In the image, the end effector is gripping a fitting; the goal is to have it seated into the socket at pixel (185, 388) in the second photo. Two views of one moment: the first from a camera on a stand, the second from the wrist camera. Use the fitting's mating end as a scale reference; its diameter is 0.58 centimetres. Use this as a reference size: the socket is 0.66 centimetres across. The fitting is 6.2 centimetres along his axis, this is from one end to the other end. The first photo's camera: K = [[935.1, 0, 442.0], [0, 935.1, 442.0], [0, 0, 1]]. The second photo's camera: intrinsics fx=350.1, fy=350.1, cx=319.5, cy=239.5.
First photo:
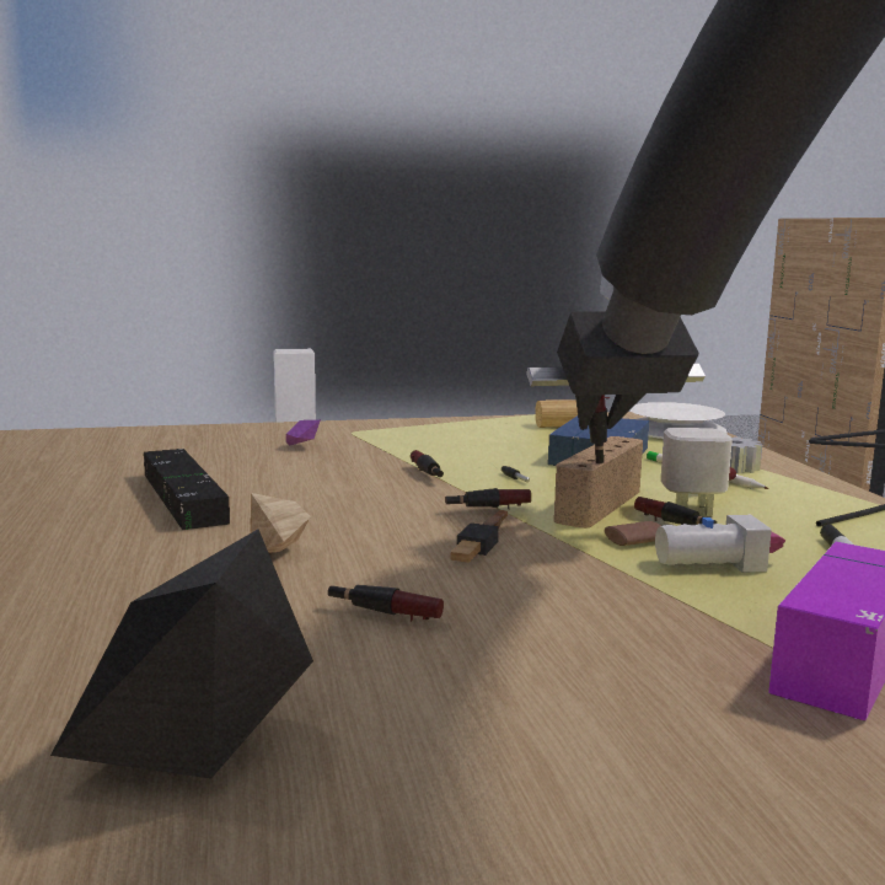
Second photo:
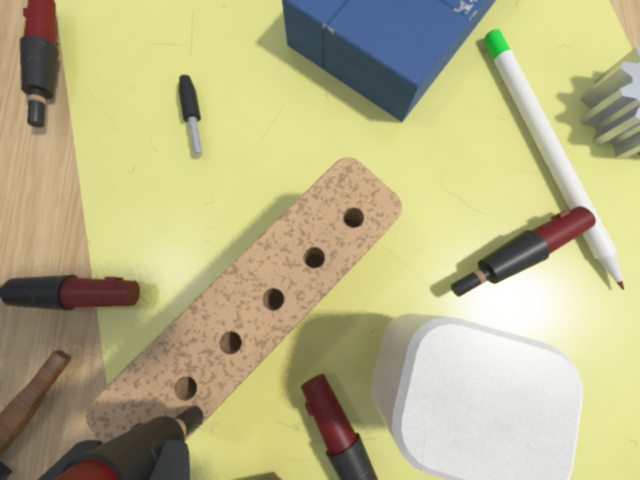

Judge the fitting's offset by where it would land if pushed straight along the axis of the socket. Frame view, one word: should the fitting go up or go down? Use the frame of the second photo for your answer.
up
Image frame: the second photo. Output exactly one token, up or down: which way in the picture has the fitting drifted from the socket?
down
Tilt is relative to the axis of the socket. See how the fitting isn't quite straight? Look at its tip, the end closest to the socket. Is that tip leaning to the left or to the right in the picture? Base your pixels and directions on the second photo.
Right
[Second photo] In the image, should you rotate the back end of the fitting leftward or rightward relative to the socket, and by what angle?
Rightward, 8°
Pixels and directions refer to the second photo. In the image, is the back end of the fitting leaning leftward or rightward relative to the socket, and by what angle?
Leftward, 8°
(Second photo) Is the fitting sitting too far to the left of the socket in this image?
No
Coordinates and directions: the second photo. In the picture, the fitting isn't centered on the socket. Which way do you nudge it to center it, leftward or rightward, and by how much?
Leftward, 3.1 mm
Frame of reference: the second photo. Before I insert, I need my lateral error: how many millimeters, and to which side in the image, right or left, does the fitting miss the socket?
3.1 mm, right
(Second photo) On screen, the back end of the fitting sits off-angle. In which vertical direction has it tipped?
Down
